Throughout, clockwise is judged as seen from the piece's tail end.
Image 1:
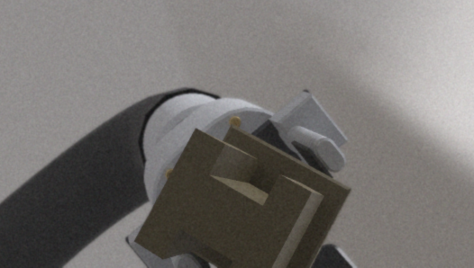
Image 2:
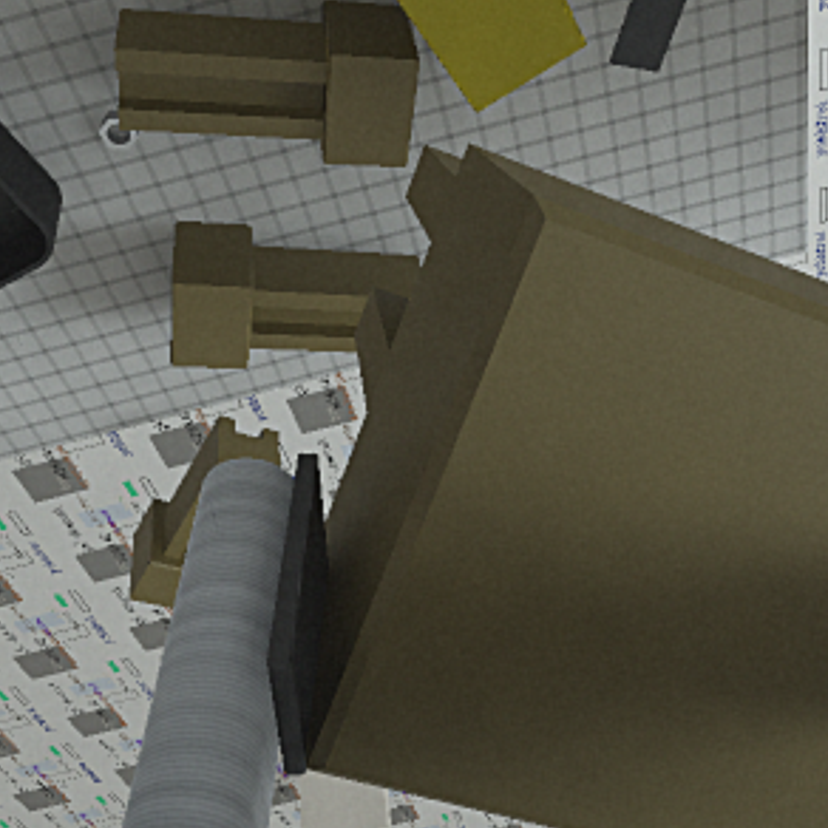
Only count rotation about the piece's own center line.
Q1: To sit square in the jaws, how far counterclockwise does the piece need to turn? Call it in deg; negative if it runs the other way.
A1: 21
